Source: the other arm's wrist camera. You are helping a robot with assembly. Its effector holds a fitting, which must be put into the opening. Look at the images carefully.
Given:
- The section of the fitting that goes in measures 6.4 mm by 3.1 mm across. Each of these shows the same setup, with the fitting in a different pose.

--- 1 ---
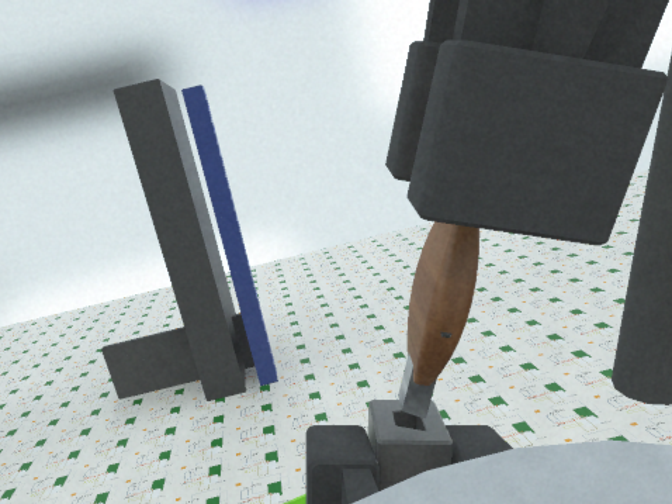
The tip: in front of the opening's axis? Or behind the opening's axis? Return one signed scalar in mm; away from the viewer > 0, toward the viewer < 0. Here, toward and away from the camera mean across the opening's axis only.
-1.3
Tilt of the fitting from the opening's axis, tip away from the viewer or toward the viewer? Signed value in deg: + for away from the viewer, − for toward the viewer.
5
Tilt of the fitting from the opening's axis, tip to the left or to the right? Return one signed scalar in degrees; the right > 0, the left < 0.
-10
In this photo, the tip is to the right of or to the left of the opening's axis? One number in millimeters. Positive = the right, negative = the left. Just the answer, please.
0.2
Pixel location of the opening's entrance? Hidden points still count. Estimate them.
(408,418)
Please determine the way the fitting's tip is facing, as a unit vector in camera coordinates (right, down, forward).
[-0.14, 0.89, 0.43]

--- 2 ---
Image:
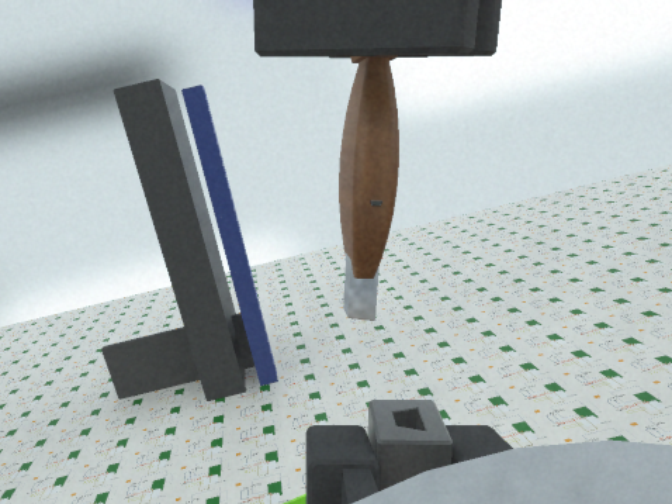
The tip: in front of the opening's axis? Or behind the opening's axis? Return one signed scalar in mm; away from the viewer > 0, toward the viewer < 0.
-7.8
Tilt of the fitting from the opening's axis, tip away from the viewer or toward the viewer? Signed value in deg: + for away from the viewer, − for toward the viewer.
0
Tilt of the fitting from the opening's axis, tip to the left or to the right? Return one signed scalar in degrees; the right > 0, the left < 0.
-2
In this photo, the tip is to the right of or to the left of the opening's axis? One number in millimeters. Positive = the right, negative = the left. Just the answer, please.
-7.2
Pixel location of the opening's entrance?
(408,418)
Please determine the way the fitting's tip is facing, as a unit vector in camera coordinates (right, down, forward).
[-0.03, 0.95, 0.32]

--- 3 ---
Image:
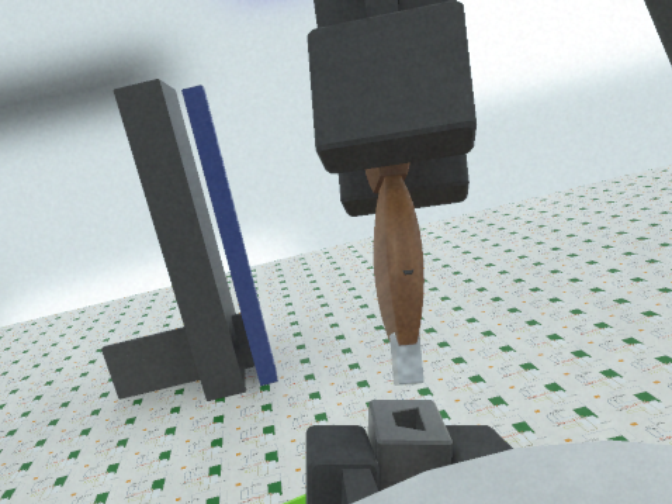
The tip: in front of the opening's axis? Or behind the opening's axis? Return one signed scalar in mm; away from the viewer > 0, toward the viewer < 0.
-1.4
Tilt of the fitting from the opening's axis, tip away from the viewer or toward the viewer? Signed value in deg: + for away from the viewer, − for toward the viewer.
-25
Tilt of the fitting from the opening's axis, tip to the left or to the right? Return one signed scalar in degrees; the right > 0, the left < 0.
8
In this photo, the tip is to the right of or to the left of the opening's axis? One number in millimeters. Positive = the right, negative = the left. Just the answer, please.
-0.3
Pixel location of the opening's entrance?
(408,418)
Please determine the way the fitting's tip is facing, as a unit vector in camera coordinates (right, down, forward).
[0.07, 0.99, -0.12]

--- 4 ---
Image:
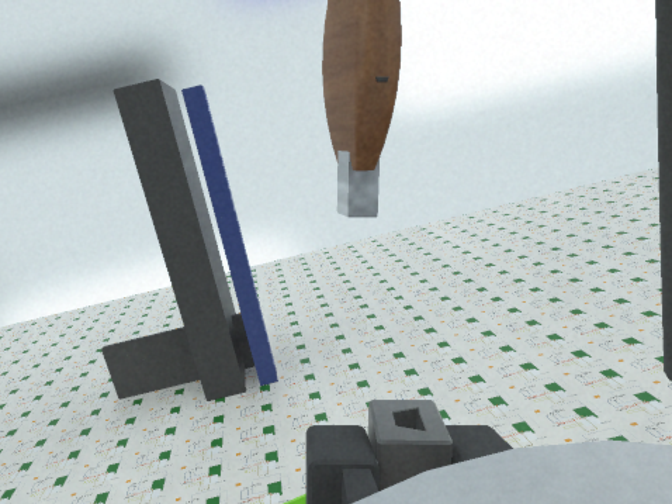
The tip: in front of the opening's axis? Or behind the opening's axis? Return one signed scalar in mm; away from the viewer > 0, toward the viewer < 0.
-8.0
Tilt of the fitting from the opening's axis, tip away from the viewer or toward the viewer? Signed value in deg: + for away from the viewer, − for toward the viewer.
0
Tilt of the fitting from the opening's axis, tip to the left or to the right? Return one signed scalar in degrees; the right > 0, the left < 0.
0
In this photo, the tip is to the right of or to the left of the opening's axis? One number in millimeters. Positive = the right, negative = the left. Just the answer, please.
-7.9
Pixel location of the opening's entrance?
(408,418)
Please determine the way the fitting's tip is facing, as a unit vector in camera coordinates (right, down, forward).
[0.00, 0.95, 0.32]

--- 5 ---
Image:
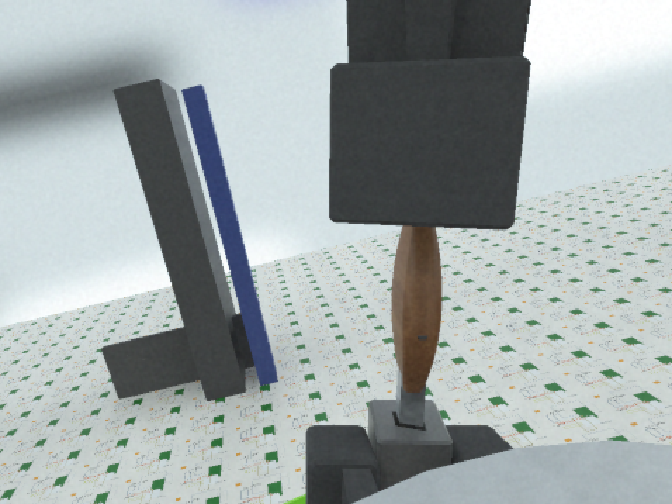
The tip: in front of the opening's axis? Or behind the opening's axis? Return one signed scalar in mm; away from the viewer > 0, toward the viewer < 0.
-0.2
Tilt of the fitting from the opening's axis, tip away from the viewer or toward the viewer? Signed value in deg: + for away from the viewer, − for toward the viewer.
0
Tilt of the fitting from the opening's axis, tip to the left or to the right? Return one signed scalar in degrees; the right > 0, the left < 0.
0
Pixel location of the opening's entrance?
(408,418)
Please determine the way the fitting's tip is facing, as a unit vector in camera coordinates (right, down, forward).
[0.01, 0.95, 0.32]

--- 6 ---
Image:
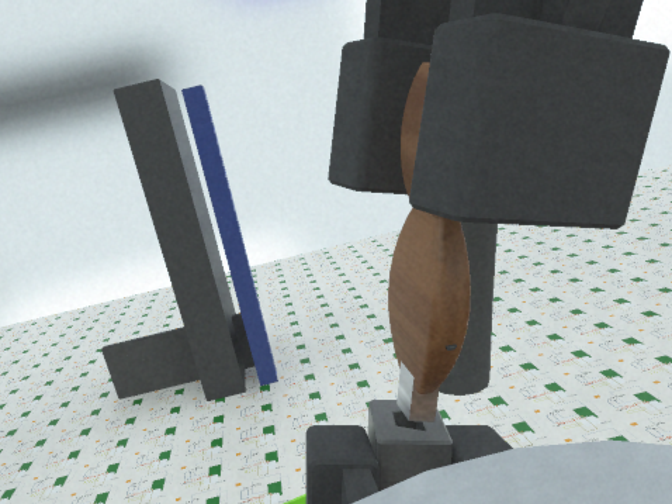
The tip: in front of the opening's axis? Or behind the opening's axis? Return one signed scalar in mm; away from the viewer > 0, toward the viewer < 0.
-3.4
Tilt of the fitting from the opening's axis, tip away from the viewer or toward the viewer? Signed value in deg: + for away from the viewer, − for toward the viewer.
12
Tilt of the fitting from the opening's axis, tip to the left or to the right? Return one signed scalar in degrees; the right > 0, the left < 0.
-2
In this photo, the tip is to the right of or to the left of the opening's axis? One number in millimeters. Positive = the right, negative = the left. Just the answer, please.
0.6
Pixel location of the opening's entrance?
(408,418)
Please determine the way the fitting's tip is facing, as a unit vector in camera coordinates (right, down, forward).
[0.00, 0.86, 0.52]

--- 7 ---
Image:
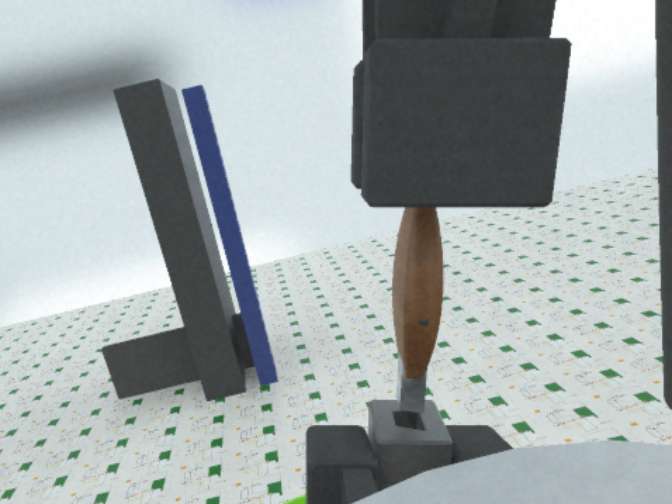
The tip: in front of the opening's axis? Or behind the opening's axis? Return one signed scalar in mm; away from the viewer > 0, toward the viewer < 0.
0.0
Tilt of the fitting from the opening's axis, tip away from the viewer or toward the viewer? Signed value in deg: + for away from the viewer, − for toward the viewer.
0
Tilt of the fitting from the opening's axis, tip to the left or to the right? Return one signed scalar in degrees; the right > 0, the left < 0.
0
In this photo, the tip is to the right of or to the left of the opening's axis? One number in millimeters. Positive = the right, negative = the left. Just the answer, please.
0.0
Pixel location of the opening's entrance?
(408,418)
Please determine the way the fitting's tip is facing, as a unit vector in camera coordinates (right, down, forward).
[0.00, 0.95, 0.32]

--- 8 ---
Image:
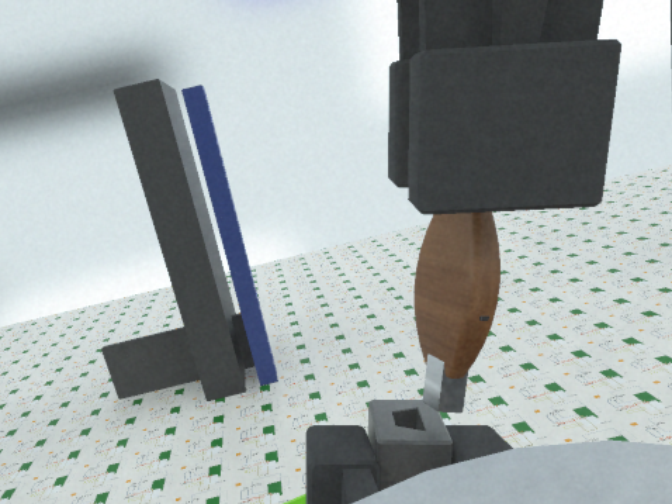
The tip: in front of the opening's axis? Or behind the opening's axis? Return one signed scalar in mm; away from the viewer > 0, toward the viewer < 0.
-0.5
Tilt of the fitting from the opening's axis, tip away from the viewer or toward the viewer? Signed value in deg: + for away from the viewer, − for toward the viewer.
-4
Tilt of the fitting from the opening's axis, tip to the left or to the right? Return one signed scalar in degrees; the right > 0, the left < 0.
-2
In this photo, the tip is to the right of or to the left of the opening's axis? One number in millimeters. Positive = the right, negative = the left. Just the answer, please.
4.2
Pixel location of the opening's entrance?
(408,418)
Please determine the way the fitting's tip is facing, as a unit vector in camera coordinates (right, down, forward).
[-0.05, 0.96, 0.27]
